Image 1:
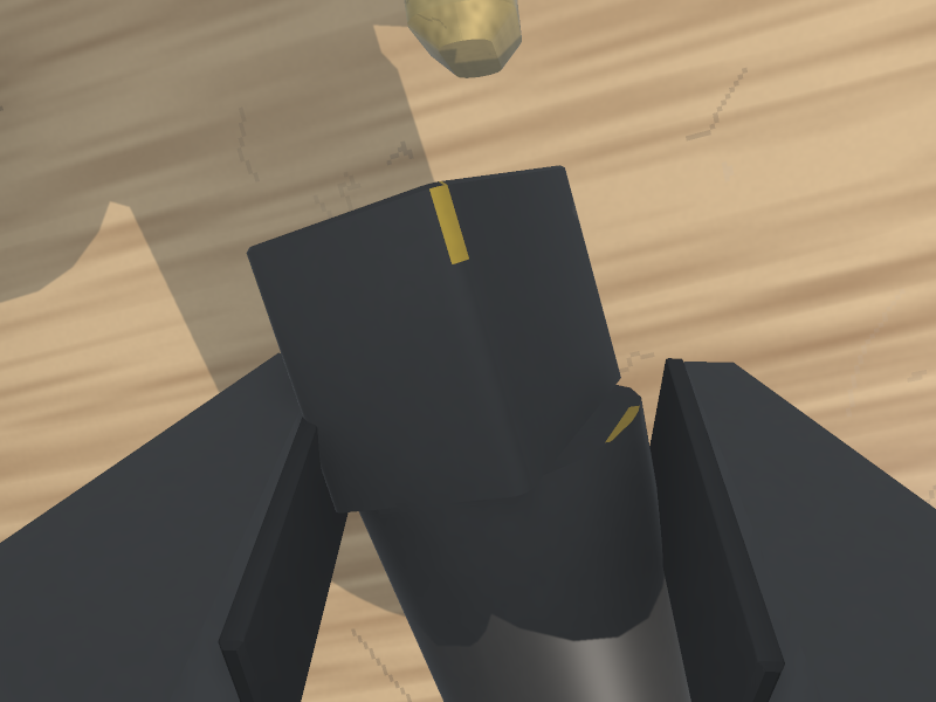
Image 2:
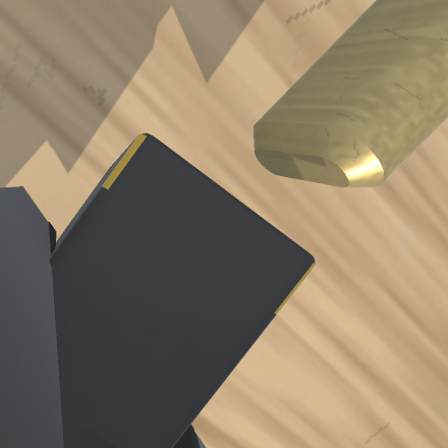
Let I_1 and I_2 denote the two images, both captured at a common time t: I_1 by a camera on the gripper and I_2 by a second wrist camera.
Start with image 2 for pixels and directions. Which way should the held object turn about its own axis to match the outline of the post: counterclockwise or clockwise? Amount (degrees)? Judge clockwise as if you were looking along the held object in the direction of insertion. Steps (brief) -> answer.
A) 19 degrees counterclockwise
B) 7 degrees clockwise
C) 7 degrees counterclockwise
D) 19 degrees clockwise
Across its leading end, its midline runs from (123, 151) to (264, 255)
Matched to the post, that would run from (131, 150) to (250, 251)
So it's rolled about 19° counterclockwise
So: D

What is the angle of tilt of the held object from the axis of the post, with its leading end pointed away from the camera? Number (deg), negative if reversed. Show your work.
Leading end at (194, 203)
10 mm back along its center line: (124, 297)
If it were straight, that would be at (112, 287)
The difference has a component of 0.6 px farther from the camera
At about 0.72 px/mm, that's 0.6 / 0.72 = 0.8 mm
Its tail end leans asin(0.8 / 10) = 5° that way, so its leading end points closer to the camera
So: -5

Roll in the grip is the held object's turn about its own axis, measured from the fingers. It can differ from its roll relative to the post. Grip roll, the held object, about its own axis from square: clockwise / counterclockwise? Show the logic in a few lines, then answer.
Across its leading end, its midline runs from (123, 151) to (264, 255)
Square in the fingers, that would run from (134, 150) to (247, 250)
So it's rolled about 23° counterclockwise
So: Counterclockwise

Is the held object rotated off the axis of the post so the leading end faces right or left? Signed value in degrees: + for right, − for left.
-8

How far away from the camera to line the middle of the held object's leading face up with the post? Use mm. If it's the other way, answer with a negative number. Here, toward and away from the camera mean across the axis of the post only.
+2.7

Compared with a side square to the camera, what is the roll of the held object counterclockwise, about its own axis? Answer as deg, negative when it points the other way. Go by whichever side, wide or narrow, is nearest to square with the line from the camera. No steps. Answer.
-9

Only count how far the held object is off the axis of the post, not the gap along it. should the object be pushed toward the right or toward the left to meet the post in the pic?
toward the right

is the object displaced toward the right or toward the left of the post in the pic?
toward the left

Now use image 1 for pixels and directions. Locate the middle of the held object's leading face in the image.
(423, 201)

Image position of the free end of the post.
(472, 60)

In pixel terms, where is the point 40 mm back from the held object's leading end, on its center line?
(566, 673)

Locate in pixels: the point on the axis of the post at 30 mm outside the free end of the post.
(523, 460)

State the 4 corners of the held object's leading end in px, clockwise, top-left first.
(237, 250), (432, 181), (567, 163), (417, 213)

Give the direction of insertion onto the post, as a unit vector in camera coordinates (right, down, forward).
[-0.13, -0.97, -0.18]

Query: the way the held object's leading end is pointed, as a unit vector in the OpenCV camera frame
[-0.29, -0.94, -0.16]

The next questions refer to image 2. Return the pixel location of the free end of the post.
(297, 167)

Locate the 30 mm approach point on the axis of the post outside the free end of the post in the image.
(62, 405)

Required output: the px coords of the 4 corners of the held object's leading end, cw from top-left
(144, 127), (323, 262), (225, 251), (110, 165)

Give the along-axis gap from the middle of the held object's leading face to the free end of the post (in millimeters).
9.2 mm

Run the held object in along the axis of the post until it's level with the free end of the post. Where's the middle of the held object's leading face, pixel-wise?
(270, 125)

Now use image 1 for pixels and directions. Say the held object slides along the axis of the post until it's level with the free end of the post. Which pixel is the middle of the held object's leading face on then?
(404, 71)
